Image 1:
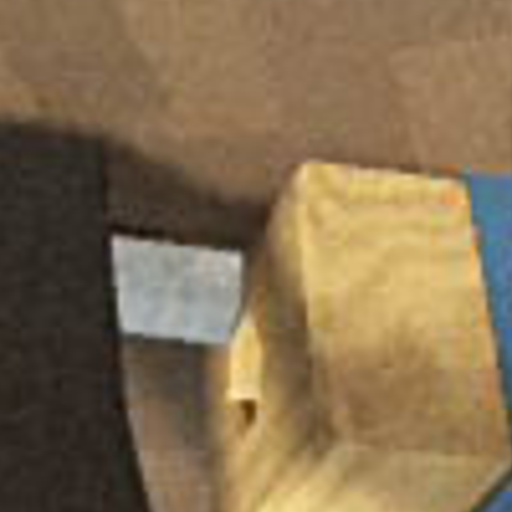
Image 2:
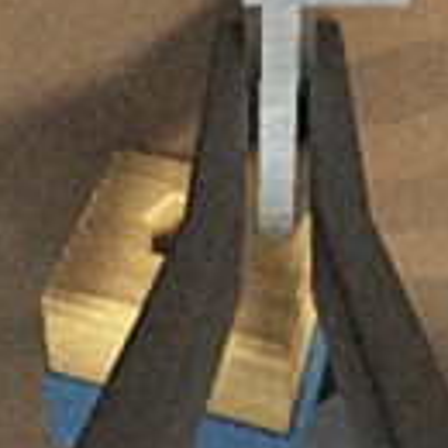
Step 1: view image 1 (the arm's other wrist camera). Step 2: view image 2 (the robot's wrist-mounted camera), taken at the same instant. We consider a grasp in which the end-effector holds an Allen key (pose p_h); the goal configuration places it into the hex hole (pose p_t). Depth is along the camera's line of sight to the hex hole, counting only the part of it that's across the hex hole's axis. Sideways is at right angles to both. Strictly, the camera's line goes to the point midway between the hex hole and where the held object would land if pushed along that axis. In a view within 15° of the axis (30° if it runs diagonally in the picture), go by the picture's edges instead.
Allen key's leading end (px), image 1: [233, 291]
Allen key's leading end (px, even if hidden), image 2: [275, 217]

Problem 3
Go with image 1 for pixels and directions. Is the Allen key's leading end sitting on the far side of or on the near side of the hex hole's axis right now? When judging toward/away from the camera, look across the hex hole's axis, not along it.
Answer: Near side

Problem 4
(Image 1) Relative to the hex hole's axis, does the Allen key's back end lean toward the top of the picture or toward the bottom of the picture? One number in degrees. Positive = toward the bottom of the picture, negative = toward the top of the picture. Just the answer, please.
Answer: -0.3
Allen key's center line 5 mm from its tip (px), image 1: [177, 283]
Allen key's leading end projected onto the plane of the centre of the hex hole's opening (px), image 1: [287, 297]
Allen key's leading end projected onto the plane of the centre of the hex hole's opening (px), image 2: [275, 242]
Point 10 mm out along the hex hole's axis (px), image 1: [138, 363]

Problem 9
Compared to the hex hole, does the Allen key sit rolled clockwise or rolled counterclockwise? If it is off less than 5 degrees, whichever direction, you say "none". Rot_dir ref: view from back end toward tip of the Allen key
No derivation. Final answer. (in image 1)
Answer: Counterclockwise
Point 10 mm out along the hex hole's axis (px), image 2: [176, 173]
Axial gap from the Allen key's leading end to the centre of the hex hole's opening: 4.9 mm
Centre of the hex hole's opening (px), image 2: [179, 225]
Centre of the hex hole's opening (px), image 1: [244, 376]
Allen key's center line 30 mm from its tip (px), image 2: [279, 47]
